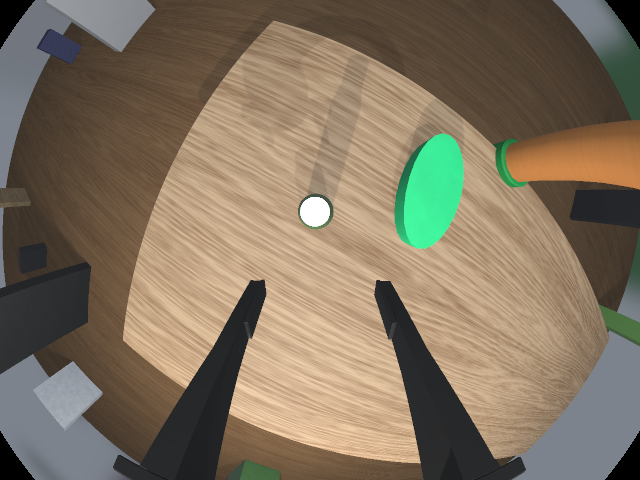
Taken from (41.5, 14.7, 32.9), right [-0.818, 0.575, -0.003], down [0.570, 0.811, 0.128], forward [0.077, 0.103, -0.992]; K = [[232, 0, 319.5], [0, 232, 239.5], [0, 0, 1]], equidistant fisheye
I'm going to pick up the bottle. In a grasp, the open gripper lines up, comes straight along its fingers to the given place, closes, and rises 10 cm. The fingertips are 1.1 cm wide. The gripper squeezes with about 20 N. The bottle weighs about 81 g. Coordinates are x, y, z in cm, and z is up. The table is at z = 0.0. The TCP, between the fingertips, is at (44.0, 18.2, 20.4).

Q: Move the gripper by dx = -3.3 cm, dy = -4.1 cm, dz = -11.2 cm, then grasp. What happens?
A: It's held firmly, and lifts cleanly.

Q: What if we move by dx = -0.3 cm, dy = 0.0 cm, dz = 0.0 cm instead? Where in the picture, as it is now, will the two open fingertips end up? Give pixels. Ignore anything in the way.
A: (269, 284) and (379, 284)

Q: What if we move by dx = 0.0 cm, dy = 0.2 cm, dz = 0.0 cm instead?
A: (267, 289) and (376, 289)

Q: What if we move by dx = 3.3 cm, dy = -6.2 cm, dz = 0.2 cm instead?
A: (169, 233) and (262, 233)

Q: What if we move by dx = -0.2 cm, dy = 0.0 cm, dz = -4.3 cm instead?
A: (280, 267) and (364, 267)

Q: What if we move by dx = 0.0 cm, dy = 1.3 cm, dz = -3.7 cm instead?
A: (287, 284) and (372, 283)

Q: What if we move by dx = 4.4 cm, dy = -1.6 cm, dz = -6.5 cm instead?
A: (233, 274) and (303, 276)

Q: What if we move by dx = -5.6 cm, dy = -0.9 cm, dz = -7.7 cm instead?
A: (330, 214) and (400, 215)
